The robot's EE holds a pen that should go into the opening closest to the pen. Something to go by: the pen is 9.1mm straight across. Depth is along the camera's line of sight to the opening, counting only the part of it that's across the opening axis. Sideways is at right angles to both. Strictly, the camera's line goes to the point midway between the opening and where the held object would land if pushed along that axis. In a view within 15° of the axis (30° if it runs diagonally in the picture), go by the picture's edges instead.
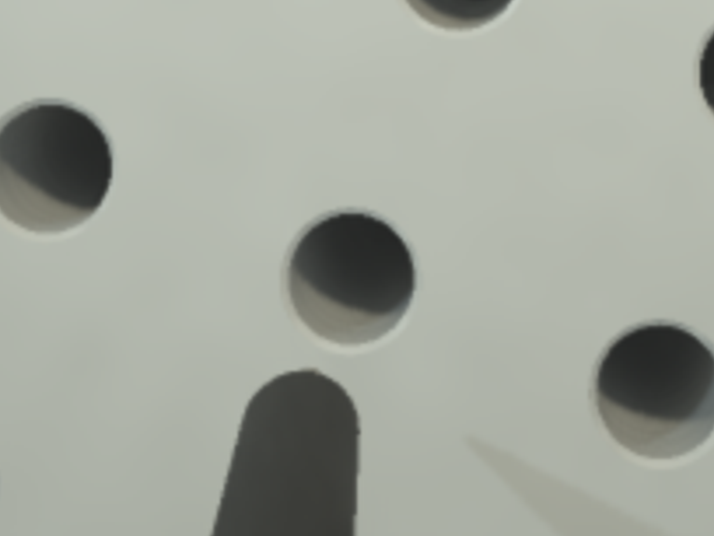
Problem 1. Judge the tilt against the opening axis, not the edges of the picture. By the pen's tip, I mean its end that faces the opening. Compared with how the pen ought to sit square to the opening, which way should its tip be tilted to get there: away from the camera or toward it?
Toward it

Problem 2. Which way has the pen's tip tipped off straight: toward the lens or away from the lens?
Away from the lens, by 3°.

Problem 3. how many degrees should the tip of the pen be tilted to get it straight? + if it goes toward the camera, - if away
+3°

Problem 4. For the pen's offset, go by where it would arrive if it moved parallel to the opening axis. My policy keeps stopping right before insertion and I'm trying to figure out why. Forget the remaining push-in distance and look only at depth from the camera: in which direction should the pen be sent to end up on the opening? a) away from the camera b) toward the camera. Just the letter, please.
b

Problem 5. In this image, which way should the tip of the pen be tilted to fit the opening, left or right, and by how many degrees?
Right, 5 degrees
